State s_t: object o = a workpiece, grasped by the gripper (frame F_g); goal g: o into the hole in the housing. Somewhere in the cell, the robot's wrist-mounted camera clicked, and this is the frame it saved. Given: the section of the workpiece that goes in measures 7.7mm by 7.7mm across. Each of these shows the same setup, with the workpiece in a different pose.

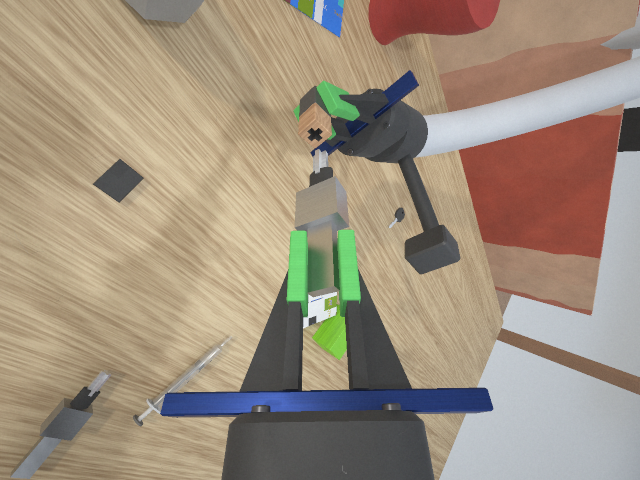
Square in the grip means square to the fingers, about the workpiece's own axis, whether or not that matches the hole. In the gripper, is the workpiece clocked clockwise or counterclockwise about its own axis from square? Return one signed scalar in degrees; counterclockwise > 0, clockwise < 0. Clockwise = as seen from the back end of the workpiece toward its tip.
28
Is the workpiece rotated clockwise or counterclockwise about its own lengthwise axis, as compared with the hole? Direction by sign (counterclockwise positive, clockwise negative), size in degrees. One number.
-14
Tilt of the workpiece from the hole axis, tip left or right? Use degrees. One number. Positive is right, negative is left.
0
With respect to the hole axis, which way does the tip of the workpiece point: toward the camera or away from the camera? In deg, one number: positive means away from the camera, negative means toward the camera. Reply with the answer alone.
0
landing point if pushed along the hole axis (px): (320, 142)

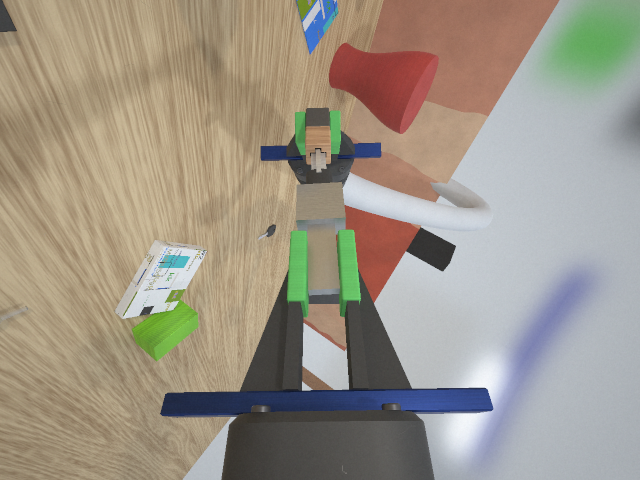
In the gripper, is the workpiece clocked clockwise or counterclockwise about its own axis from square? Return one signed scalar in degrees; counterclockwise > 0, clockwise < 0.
2
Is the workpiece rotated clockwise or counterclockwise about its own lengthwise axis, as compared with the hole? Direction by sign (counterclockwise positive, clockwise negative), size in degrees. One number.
2
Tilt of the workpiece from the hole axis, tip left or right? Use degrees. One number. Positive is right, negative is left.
-1
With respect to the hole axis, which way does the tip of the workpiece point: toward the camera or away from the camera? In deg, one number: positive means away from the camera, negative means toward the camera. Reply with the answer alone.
0
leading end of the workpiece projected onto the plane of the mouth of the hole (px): (318, 154)

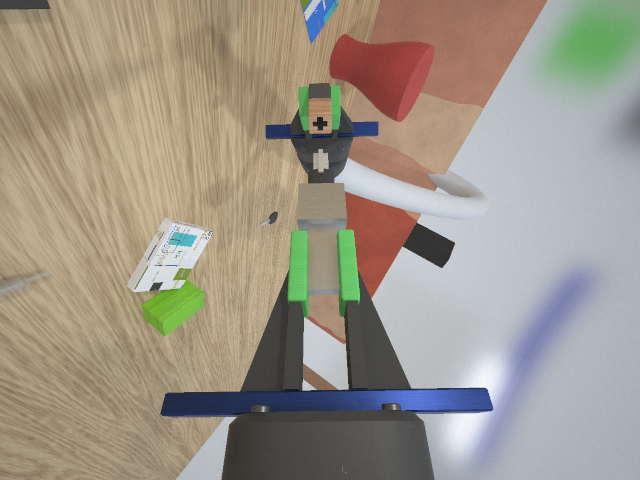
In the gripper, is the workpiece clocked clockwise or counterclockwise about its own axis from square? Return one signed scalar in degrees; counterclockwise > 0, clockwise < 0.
0
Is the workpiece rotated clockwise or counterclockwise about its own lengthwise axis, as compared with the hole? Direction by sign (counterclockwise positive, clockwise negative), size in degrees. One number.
0
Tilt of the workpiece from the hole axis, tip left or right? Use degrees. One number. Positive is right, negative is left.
0
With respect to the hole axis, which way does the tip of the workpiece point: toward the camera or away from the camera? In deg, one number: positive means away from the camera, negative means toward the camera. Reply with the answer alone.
0
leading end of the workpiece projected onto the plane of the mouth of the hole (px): (320, 123)

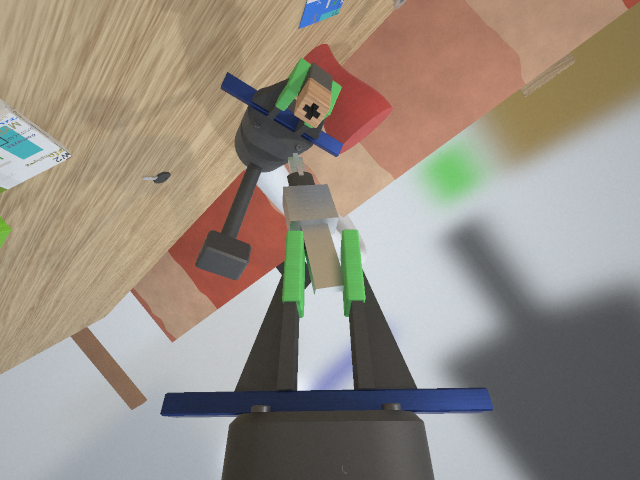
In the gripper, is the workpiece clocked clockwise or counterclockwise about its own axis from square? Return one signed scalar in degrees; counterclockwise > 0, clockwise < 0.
-9
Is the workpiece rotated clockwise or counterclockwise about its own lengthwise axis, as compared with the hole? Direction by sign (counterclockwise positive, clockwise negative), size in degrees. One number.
26
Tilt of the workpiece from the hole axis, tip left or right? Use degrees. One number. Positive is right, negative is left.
-16
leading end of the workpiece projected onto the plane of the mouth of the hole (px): (296, 149)
